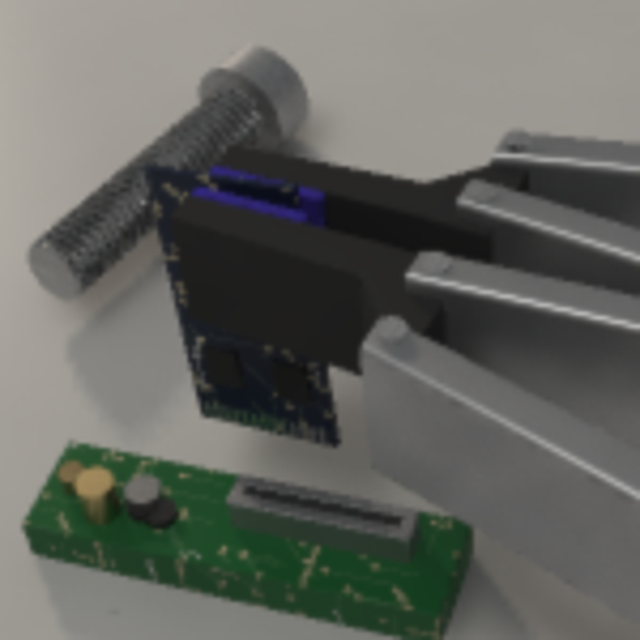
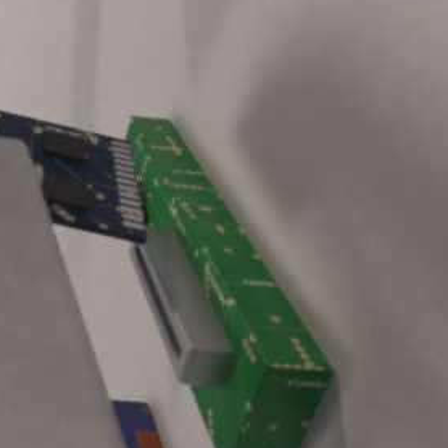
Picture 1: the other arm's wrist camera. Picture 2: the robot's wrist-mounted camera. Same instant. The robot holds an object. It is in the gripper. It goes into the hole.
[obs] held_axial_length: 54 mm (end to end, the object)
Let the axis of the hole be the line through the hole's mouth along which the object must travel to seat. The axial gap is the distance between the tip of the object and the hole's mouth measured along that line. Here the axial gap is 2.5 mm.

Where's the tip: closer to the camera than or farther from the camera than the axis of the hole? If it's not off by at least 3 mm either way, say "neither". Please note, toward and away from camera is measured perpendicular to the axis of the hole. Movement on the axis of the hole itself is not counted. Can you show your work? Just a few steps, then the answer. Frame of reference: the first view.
The first view: tip at (269, 429), hole at (322, 505)
The second view: tip at (137, 188), hole at (154, 295)
Let g be the gap along the axis, d the offset away from the first view's camera, and s the offset to the right in the first view
s ≈ -7.3 mm
In the first view it looks 14.9 mm out along the axis: 0.65 g + 0.76 d + 0.02 s = 14.9
In the second view it looks 3.6 mm out along the axis: 0.94 g - 0.07 d - 0.33 s = 3.6
Solving: g = 2.6 mm, d = 17.6 mm
So: farther

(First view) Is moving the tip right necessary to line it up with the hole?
yes

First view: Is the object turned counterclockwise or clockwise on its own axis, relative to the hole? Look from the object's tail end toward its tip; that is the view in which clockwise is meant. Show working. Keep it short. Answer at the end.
Across its tip, its midline runs from (203, 414) to (338, 446)
Matched to the hole, that would run from (198, 421) to (343, 438)
So it's rolled about 8° clockwise
So: clockwise

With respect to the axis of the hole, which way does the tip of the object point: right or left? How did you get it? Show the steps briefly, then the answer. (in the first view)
Tip at (269, 429)
50 mm back along its center line: (222, 195)
If it were straight, that would be at (234, 216)
The difference has a component of 10.2 px left
At about 6.22 px/mm, that's 10.2 / 6.22 = 1.6 mm
Its tail end leans asin(1.6 / 50) = 2° that way, so its tip points right
So: right

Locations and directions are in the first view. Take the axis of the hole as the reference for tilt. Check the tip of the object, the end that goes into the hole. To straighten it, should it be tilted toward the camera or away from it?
Away from it

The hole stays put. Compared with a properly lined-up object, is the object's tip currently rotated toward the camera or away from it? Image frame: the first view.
The tip is rotated 8° toward the camera.
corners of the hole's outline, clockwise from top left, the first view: (247, 484), (403, 516), (399, 526), (243, 493)
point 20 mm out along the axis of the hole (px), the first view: (311, 427)
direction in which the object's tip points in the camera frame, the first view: [0.13, 0.73, 0.67]
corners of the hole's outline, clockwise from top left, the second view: (135, 241), (181, 350), (177, 361), (133, 250)
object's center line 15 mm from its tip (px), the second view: (56, 169)
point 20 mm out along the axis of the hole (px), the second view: (39, 285)
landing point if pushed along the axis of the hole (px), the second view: (150, 190)
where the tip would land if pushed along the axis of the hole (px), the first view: (271, 439)

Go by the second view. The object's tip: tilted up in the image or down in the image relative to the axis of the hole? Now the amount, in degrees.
down, 8°
